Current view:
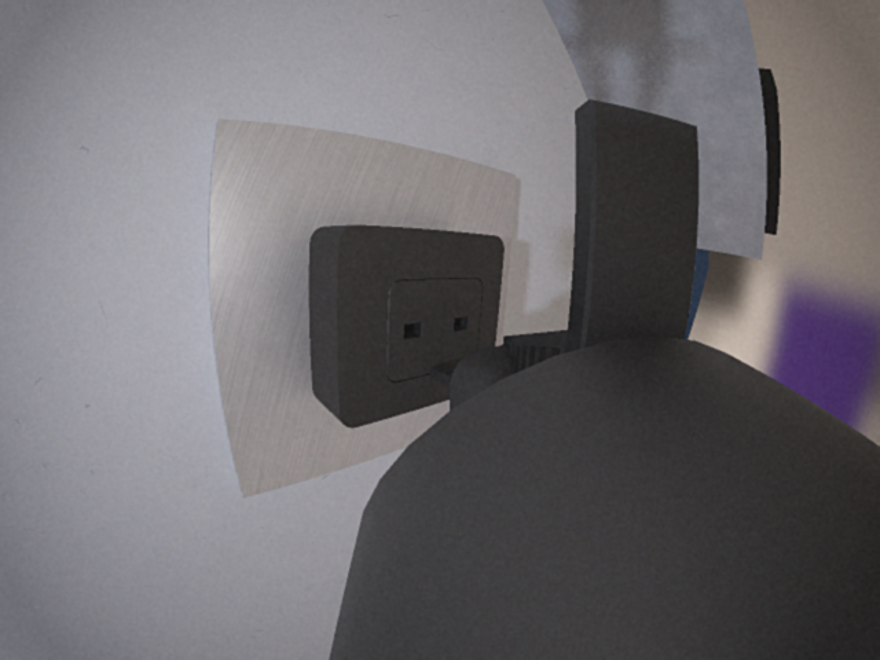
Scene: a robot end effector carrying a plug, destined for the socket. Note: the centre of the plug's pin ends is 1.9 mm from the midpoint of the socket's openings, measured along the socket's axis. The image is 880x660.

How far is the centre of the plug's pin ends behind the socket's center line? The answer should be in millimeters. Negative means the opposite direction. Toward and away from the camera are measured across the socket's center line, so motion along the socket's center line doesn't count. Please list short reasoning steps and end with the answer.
Tip at (459, 362), socket at (438, 327)
Gap along the axis ≈ 1.9 mm
Pushed straight in, it lands at (456, 361)
Its miss has a component of 28.4 px away from the viewer
Scale that way ≈ 1.95 px/mm
Offset = 28.4 / 1.95 = 14.6 mm
So: 14.6
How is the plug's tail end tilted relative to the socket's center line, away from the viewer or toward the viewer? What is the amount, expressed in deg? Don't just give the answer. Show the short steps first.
Tip at (459, 362)
10 mm back along its center line: (478, 370)
If it were straight, that would be at (479, 371)
The difference has a component of 0.2 px toward the viewer
At about 1.77 px/mm, that's 0.2 / 1.77 = 0.1 mm
Its tail end leans asin(0.1 / 10) = 1° that way, so its tip points away from the viewer
So: 1° toward
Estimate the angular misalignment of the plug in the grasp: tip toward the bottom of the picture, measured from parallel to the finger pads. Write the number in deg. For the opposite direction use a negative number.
0
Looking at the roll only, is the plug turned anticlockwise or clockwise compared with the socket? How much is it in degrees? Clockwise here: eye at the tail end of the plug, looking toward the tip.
3° anticlockwise
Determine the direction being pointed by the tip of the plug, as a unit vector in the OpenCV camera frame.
[-0.64, -0.22, 0.73]
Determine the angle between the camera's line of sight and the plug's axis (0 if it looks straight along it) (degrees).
47
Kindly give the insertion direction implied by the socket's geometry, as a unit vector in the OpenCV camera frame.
[-0.65, -0.22, 0.73]
